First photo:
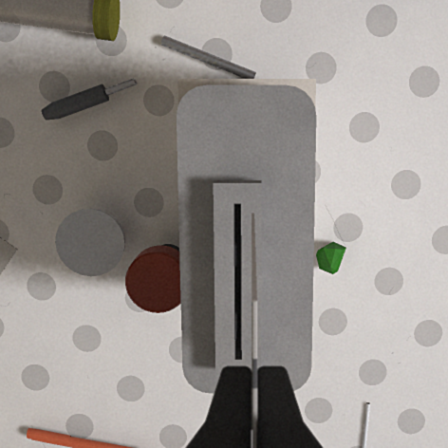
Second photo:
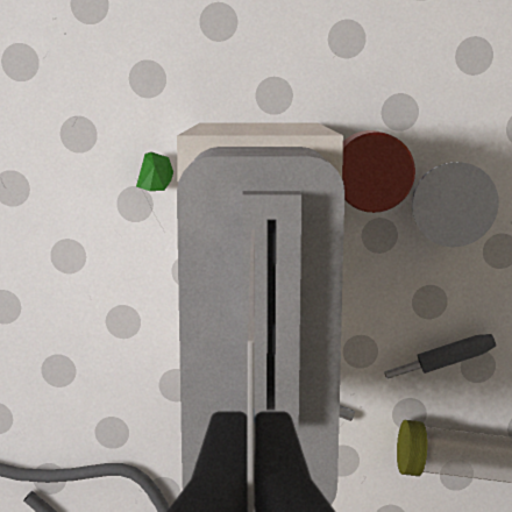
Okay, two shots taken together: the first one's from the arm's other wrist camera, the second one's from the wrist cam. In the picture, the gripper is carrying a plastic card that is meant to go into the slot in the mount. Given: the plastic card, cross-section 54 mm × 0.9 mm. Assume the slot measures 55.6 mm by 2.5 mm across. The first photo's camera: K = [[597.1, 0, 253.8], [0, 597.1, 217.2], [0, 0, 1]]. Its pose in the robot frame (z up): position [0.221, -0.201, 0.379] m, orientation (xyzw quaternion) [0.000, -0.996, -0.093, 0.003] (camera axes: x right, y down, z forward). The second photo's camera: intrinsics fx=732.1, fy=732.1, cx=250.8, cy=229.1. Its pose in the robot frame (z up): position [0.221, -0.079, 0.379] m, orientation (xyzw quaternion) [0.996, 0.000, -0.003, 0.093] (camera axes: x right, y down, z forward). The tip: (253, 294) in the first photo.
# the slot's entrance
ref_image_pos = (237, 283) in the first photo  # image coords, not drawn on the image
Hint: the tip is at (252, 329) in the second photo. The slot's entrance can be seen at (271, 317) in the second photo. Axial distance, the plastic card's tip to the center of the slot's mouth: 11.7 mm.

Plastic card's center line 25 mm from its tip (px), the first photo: (253, 322)
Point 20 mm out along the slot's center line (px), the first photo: (236, 302)
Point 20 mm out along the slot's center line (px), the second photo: (273, 341)
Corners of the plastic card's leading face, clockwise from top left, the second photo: (251, 234), (254, 234), (254, 420), (251, 420)
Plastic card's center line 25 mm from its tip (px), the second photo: (252, 364)
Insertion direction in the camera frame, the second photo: [0.01, -0.19, 0.98]
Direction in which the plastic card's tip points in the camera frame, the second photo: [0.01, -0.19, 0.98]
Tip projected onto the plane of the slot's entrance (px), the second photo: (252, 316)
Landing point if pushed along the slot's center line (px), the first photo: (252, 284)

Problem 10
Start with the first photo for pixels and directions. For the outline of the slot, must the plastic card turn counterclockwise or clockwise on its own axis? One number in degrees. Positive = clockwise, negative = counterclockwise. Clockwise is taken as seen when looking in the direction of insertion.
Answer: 0

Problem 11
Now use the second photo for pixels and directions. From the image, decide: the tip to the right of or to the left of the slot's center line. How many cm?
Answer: 0.5 cm left

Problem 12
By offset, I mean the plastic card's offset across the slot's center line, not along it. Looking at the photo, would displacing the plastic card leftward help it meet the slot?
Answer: No
